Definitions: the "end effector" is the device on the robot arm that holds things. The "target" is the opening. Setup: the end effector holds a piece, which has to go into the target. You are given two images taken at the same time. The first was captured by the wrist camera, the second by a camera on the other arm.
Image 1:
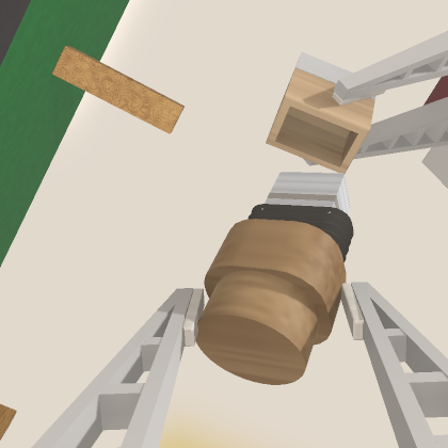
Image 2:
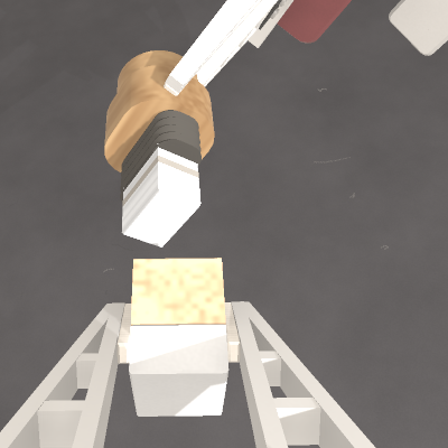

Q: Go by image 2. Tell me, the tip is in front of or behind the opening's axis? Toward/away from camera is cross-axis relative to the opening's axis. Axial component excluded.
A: in front

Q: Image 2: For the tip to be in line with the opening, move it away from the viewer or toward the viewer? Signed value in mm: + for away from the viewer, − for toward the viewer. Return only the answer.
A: 4

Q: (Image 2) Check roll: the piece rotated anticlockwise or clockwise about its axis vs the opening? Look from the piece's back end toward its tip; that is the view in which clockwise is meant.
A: anticlockwise

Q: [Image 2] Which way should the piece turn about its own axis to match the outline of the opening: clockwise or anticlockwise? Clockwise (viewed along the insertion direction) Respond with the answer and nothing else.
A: clockwise

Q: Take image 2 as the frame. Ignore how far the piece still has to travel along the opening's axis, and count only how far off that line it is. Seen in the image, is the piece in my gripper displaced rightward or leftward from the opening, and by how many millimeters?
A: Leftward, 4 mm

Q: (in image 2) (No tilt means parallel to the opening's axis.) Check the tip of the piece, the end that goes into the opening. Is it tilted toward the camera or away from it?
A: Toward the camera

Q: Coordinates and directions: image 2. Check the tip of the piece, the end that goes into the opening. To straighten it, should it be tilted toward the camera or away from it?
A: Away from it

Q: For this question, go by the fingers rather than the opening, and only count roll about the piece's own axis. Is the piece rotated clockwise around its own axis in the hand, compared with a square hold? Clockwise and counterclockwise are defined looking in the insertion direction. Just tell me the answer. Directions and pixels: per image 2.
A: no

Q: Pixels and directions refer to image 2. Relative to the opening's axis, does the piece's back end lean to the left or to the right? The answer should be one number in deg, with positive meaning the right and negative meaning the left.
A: -1

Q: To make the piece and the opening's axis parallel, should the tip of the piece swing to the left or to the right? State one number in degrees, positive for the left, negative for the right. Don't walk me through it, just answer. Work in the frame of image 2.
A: 1
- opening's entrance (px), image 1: (315, 137)
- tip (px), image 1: (316, 187)
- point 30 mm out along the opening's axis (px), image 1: (295, 207)
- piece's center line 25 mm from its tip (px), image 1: (289, 252)
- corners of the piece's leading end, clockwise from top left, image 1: (282, 171), (343, 173), (349, 203), (290, 201)
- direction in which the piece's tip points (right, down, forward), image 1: [0.31, -0.63, 0.71]
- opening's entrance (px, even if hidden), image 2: (177, 286)
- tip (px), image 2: (160, 221)
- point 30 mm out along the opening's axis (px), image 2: (176, 186)
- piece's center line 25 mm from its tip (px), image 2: (159, 151)
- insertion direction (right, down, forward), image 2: [0.01, 0.80, -0.60]
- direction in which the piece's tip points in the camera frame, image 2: [0.04, 0.74, -0.68]
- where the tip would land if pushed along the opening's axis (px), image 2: (159, 277)
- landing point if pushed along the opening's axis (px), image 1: (324, 152)
